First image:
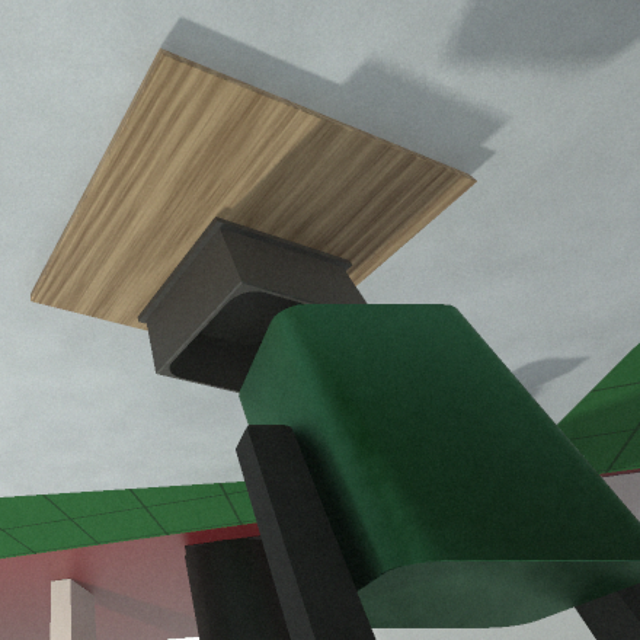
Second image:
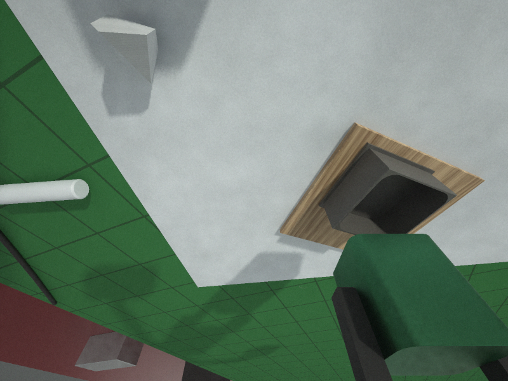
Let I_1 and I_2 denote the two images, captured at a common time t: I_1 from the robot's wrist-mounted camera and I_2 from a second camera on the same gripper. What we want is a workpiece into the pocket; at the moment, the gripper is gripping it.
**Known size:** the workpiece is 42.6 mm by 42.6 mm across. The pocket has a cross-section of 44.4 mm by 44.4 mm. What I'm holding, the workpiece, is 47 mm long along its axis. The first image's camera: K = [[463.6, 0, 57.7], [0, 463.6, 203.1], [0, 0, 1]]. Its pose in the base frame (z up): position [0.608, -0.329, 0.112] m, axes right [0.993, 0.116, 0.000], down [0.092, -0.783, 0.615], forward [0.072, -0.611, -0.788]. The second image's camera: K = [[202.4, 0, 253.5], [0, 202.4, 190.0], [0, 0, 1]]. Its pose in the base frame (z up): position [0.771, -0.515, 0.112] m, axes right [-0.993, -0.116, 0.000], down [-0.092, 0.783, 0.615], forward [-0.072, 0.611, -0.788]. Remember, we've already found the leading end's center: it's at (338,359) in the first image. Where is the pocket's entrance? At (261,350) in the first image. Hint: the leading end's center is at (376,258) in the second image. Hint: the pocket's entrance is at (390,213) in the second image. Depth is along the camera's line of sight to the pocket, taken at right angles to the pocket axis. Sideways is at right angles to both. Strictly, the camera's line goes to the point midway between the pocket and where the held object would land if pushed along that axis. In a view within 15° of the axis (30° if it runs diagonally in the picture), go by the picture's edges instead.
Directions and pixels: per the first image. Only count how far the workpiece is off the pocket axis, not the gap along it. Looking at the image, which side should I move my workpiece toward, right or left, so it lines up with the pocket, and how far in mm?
Left, 17 mm
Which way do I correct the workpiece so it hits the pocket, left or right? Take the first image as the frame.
left
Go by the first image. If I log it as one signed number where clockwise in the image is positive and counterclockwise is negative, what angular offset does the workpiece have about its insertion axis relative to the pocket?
-21°
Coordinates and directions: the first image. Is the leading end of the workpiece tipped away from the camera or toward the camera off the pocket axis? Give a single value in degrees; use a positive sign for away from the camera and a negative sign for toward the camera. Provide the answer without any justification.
0
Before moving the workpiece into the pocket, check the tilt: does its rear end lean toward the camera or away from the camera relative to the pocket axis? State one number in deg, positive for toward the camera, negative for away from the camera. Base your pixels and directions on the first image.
0
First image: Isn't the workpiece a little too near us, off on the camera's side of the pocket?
Yes
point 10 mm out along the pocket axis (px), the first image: (273,380)
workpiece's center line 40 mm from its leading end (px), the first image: (443,552)
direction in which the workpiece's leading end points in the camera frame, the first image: [0.00, -0.62, 0.79]
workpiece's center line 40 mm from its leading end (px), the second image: (422,342)
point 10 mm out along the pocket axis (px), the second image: (400,226)
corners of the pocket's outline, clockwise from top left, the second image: (389,171), (454,196), (391,244), (335,228)
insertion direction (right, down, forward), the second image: [0.00, -0.62, 0.79]
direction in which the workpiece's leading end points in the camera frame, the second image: [0.00, -0.62, 0.79]
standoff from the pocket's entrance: 1.6 cm
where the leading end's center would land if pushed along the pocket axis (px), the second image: (364,235)
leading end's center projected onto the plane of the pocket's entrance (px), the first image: (310,308)
